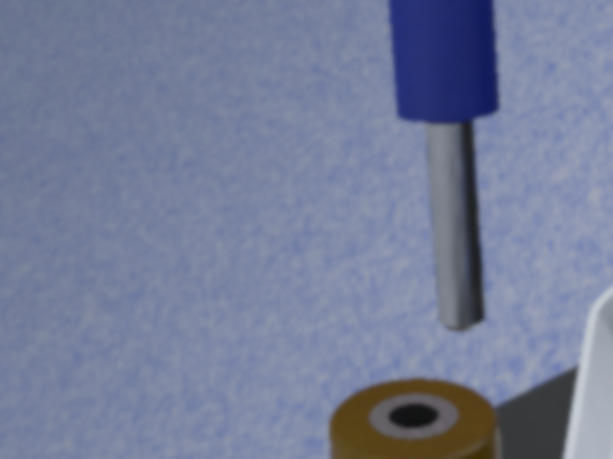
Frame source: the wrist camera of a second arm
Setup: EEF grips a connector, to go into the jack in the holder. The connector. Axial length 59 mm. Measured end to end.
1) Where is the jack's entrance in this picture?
(413, 416)
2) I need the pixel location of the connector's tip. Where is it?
(462, 325)
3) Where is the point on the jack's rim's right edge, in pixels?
(439, 415)
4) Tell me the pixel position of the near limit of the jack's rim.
(413, 429)
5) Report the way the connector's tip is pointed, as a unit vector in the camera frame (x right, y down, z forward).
[0.07, 0.96, 0.27]
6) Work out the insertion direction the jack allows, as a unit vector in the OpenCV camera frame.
[0.02, 0.93, 0.37]
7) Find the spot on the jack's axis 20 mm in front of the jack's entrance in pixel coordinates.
(405, 192)
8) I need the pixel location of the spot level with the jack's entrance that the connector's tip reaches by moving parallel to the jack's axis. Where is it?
(464, 403)
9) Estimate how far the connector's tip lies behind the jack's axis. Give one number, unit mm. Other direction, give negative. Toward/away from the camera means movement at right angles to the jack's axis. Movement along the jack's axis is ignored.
2.0
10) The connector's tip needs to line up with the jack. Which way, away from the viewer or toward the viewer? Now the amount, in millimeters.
Toward, 2.0 mm
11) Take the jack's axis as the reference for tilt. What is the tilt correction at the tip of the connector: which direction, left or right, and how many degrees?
Left, 2°
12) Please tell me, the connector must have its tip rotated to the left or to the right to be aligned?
To the left.
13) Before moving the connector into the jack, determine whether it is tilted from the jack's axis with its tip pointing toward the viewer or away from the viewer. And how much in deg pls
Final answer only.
Toward, 6 degrees
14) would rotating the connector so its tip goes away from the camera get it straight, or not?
yes
